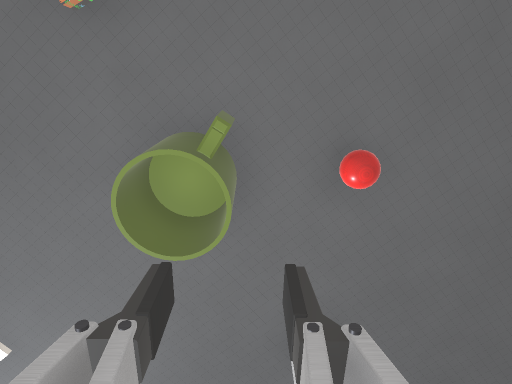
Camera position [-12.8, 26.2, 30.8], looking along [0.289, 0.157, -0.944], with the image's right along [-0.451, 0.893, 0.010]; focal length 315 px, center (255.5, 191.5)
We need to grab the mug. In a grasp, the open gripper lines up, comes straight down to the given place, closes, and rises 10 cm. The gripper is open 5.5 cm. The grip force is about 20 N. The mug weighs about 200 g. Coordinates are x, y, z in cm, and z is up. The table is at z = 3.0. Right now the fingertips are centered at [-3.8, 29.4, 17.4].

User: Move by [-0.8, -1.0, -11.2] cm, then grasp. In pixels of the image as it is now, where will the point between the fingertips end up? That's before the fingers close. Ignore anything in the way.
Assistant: [231, 189]

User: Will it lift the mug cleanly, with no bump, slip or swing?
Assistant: Yes
